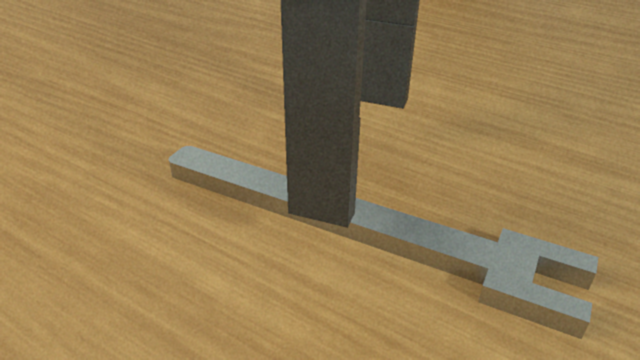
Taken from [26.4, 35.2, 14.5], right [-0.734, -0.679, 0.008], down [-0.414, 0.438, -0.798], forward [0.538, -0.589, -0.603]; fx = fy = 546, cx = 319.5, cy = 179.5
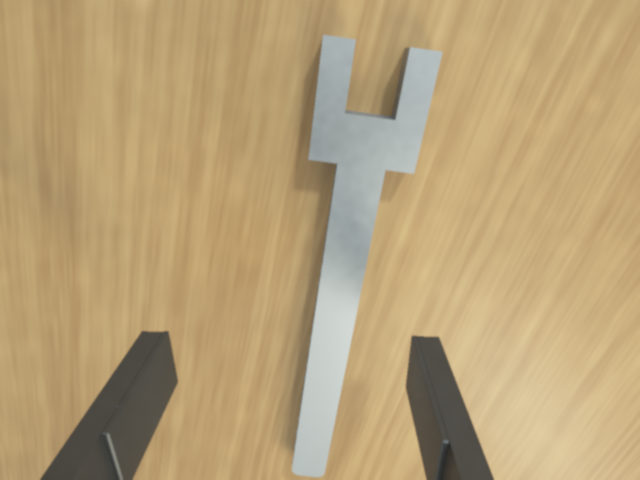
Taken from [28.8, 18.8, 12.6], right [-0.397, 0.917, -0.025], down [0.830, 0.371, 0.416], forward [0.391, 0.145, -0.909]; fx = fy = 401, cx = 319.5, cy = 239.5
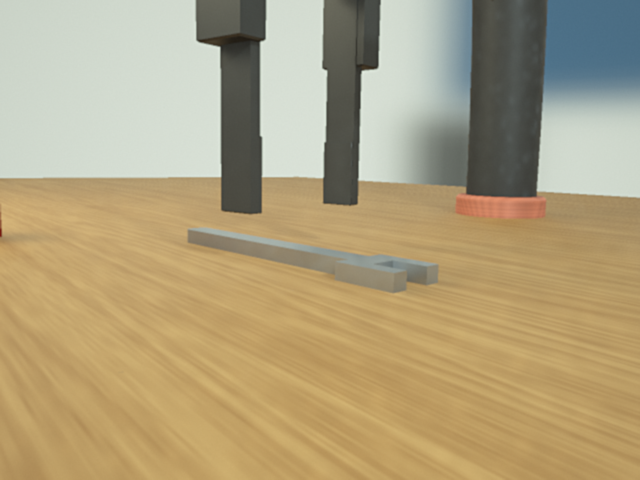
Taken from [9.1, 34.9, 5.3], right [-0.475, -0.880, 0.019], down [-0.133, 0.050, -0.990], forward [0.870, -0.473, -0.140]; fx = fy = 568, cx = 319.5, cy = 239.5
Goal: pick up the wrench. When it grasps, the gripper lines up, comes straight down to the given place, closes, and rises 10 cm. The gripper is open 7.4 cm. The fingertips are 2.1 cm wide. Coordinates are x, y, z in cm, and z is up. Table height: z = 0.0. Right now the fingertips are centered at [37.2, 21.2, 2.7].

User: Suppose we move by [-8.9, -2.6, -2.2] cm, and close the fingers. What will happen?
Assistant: It's held firmly, and lifts cleanly.

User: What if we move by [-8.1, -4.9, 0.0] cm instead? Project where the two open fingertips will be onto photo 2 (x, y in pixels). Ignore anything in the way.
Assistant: [51, 18] and [388, 19]

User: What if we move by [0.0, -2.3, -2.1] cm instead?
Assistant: [131, 296] and [339, 299]

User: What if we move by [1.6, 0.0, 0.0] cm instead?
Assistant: [162, 389] and [384, 394]

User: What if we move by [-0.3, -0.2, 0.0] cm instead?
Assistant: [168, 348] and [405, 352]

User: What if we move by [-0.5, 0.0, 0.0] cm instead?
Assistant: [178, 345] and [415, 350]

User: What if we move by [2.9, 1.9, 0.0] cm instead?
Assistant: [204, 432] and [415, 437]

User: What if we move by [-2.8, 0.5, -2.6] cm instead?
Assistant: [233, 253] and [445, 256]
